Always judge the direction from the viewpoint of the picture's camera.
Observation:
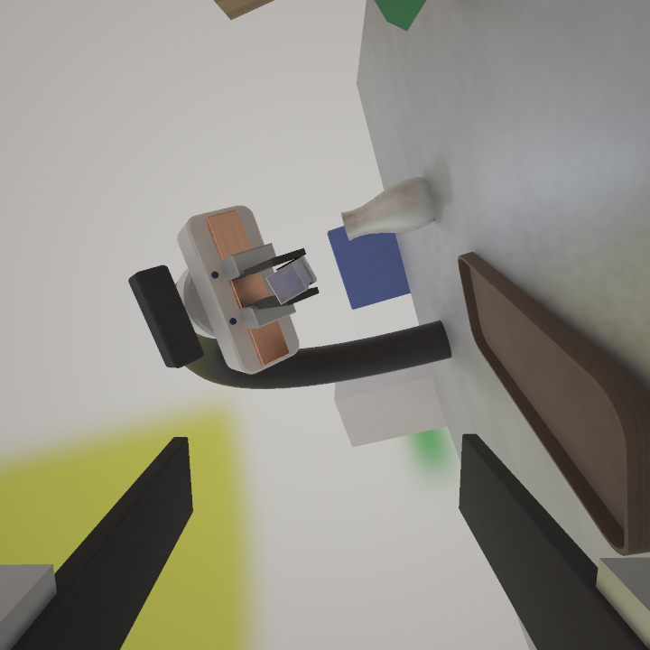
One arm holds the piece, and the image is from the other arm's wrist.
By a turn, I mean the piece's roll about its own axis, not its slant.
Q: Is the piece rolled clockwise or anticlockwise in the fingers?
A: anticlockwise

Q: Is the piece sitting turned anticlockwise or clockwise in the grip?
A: anticlockwise
